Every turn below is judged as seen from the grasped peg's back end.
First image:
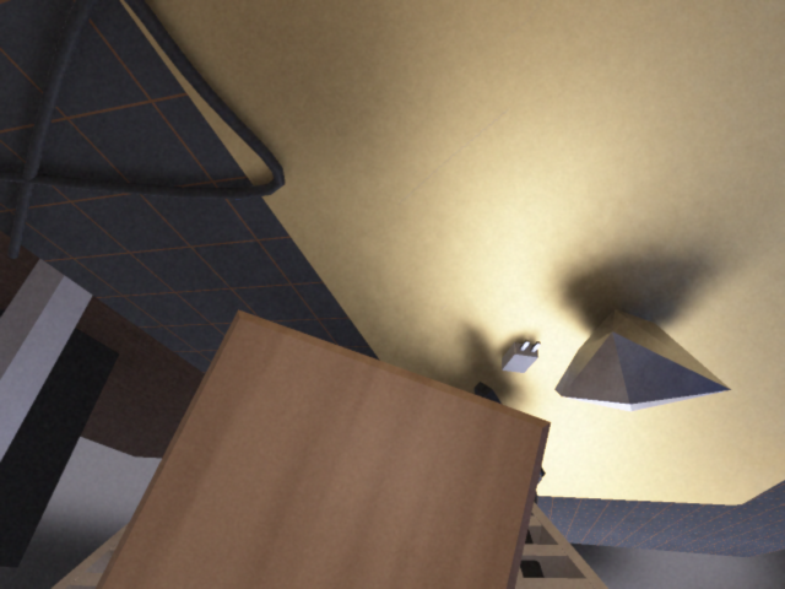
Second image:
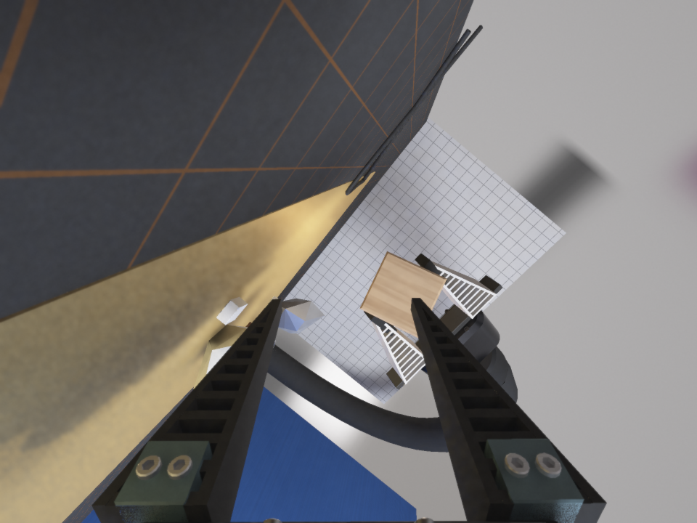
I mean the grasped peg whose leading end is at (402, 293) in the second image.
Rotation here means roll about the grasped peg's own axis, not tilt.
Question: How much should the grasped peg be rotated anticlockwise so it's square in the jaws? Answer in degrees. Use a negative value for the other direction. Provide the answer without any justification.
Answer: 19
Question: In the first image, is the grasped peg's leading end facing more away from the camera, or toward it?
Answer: away
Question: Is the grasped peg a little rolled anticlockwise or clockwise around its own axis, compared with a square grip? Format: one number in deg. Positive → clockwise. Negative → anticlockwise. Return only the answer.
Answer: 19
